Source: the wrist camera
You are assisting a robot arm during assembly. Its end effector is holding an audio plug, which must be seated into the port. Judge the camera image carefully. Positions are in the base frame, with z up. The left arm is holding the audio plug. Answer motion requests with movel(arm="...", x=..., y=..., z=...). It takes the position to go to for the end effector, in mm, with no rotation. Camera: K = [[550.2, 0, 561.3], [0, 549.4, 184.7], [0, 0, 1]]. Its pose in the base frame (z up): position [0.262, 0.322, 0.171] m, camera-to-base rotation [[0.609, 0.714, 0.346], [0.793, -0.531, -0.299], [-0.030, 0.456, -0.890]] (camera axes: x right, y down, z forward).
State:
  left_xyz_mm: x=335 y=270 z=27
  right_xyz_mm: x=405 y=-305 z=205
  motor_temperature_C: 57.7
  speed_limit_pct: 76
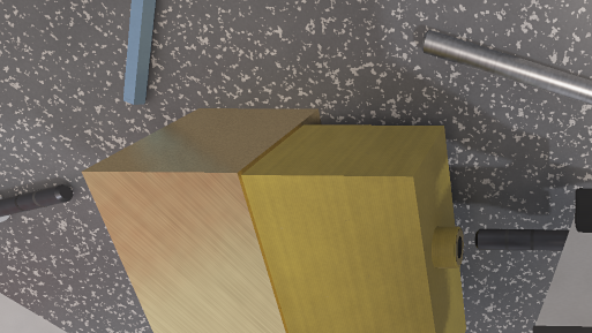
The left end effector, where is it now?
x=335 y=270 z=27
